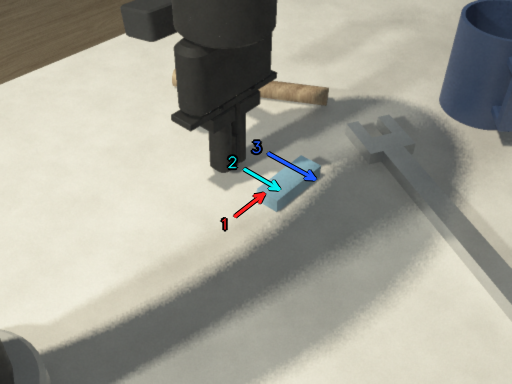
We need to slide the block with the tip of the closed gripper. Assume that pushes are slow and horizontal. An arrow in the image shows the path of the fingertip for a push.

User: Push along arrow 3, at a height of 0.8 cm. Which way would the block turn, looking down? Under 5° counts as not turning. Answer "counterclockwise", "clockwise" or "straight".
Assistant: clockwise
